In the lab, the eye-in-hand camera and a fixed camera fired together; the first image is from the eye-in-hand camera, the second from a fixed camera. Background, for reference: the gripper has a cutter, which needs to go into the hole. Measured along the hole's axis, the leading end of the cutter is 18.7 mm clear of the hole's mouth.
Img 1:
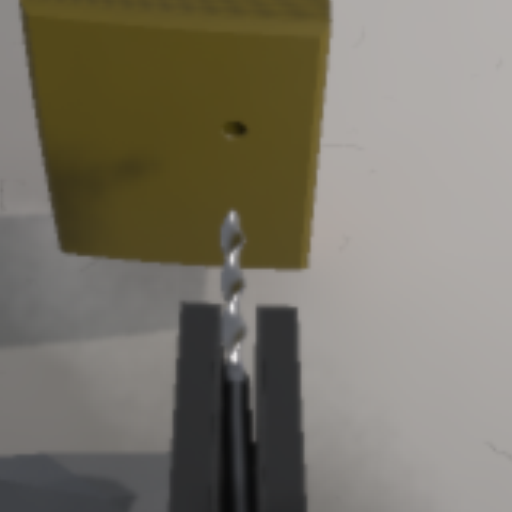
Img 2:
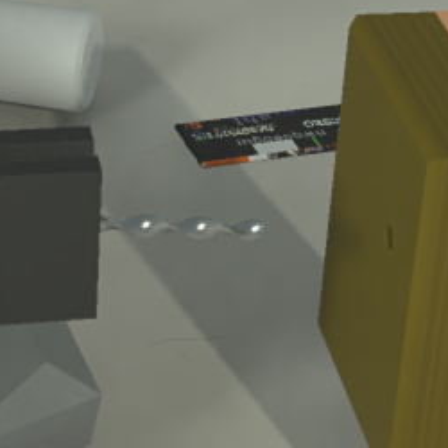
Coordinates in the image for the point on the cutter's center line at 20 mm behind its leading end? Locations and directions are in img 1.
(234, 335)

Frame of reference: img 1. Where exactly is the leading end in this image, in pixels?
(232, 218)

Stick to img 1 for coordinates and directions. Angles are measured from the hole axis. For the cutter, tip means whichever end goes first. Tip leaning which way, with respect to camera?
Away from the camera.

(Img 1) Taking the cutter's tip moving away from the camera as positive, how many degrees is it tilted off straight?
8°

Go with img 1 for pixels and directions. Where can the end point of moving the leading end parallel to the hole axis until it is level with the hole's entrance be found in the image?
(236, 117)

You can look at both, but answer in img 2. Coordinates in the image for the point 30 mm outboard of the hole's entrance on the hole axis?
(178, 250)

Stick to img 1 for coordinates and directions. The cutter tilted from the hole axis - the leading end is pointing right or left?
left

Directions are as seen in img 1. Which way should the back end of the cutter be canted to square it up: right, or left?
It should be canted left.

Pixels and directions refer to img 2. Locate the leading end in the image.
(260, 230)

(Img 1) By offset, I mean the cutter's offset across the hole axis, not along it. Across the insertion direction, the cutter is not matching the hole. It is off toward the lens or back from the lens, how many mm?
Toward the lens, 2.7 mm.

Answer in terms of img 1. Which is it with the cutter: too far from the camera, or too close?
Too close to the camera, 2.7 mm.

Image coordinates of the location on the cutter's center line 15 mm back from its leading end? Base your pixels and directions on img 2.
(155, 226)

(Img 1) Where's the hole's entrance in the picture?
(234, 130)

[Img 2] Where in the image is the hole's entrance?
(388, 237)

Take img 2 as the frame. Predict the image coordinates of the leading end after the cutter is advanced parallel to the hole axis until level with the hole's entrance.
(391, 222)

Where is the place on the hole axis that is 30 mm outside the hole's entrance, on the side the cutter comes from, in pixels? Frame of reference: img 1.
(228, 300)

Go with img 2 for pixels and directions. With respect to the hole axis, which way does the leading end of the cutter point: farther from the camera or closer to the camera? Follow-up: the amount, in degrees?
6 degrees farther
